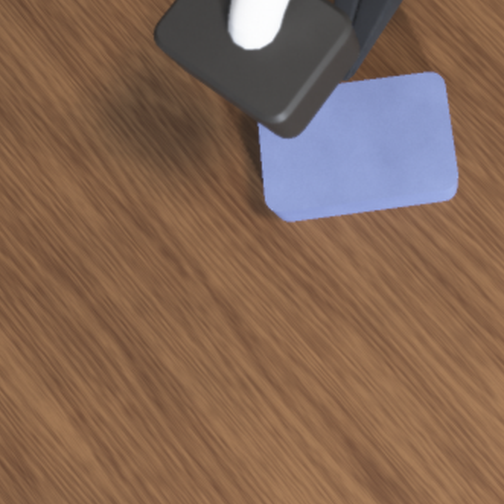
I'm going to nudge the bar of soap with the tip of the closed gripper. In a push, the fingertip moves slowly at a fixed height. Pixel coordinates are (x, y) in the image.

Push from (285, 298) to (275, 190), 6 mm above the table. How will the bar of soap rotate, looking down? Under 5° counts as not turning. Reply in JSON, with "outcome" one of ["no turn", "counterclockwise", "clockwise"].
{"outcome": "clockwise"}
